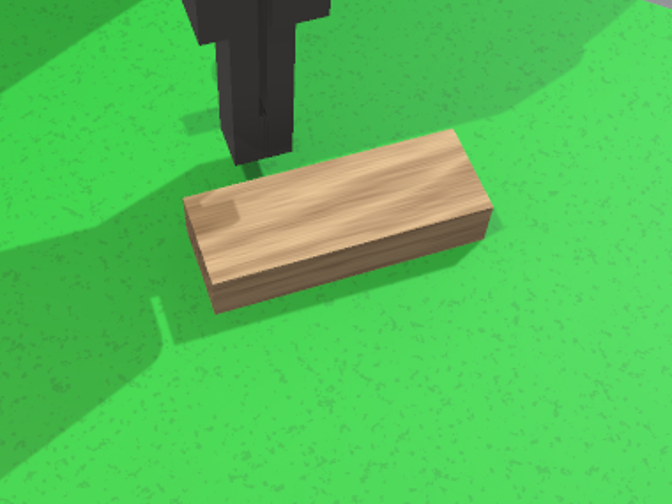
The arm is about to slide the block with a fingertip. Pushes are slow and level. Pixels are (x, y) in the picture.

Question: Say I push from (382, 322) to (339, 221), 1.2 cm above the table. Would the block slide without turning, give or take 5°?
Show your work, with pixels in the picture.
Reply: In the picture, it goes mostly up.
The center of mass is at (337, 219).
The push's line passes through the center of mass.
Pushing up, through the center of mass, slides it with almost no turn.
Answer: Yes.
